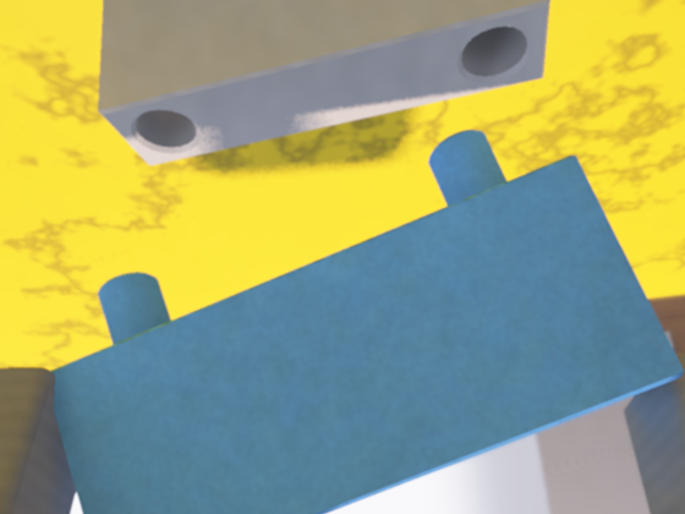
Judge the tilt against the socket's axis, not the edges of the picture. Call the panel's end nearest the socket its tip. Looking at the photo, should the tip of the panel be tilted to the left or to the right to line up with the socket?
To the right.
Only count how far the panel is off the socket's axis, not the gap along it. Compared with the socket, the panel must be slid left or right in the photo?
Right
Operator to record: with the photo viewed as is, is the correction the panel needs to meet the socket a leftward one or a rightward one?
Rightward
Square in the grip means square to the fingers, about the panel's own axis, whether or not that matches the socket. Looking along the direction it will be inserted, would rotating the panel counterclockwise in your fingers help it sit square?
No
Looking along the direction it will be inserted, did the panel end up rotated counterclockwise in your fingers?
Yes
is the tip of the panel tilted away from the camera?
no
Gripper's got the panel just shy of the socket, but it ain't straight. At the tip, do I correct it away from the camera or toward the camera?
Away
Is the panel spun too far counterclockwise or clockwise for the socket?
Clockwise
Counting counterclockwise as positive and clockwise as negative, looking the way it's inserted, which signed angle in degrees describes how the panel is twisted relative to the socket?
-4.0°
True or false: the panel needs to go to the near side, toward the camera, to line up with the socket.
True
